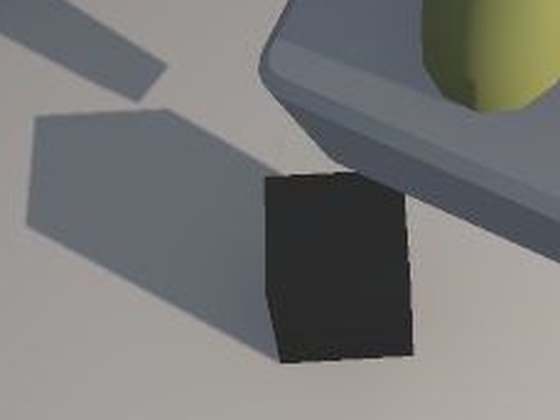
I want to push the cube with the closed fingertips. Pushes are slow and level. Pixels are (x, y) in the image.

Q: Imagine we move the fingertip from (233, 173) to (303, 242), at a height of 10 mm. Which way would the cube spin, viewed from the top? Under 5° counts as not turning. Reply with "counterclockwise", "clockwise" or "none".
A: counterclockwise
